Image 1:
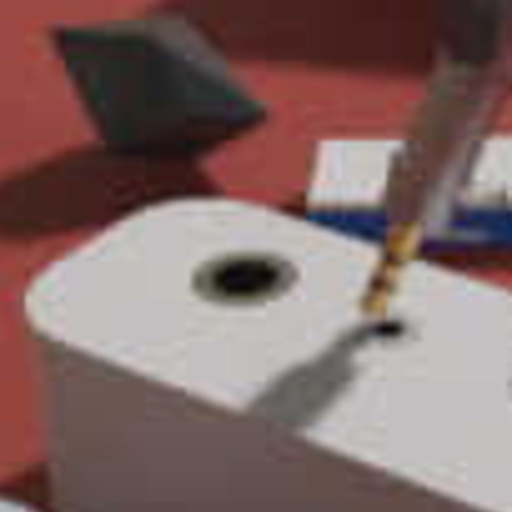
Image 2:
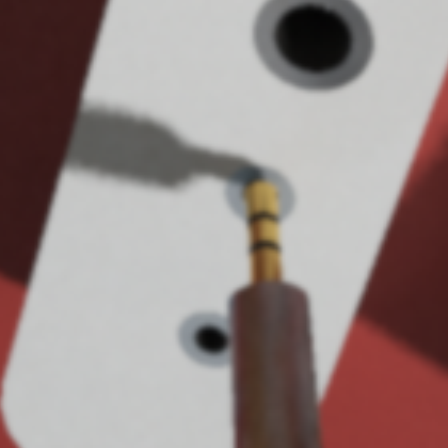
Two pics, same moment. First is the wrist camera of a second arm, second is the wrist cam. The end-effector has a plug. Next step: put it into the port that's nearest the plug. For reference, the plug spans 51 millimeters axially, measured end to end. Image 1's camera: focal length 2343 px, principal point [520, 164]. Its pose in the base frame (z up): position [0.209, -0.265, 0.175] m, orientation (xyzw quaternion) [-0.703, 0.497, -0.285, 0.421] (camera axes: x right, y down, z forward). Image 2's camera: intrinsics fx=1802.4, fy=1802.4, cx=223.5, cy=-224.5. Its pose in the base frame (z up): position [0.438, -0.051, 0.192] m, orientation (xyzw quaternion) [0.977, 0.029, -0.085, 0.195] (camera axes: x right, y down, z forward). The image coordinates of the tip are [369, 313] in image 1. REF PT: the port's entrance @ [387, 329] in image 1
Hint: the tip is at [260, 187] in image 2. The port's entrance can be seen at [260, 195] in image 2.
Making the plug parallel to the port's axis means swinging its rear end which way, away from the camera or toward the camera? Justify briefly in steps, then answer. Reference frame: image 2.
Tip at [260, 187]
20 mm back along its center line: [271, 356]
If it were straight, that would be at [228, 305]
The difference has a component of 48.0 px away from the camera
At about 7.94 px/mm, that's 48.0 / 7.94 = 6.0 mm
Its rear end leans asin(6.0 / 20) = 17° that way, so its tip points toward the camera
Answer: toward
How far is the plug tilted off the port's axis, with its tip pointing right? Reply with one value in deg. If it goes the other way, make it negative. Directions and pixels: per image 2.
-16
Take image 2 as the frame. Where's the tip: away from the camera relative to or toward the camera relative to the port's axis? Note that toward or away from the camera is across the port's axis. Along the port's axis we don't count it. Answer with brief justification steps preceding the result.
Image 2: tip at [260, 187], port at [260, 195]
Image 1: tip at [369, 313], port at [387, 329]
Let g be the gap along the axis, d the offset away from image 2's camera, and s the offset to the right in image 2
s ≈ -0.2 mm
In image 2 it looks -0.8 mm out along the axis: 0.59 g + 0.8 d = -0.8
In image 1 it looks 2.0 mm out along the axis: 0.84 g - 0.31 d + 0.44 s = 2.0
Solving: g = 1.7 mm, d = -2.2 mm
Answer: toward
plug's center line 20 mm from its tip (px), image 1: [434, 167]
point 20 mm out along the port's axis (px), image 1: [379, 178]
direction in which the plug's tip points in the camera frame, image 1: [-0.38, 0.84, 0.37]
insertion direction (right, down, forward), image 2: [0.18, -0.38, 0.91]
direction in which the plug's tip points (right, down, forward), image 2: [-0.04, -0.68, 0.73]
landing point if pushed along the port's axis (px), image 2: [262, 179]
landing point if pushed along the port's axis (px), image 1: [370, 325]
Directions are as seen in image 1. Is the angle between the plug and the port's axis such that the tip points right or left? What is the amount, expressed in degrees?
24 deg left
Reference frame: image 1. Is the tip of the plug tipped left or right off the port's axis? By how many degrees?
24 deg left
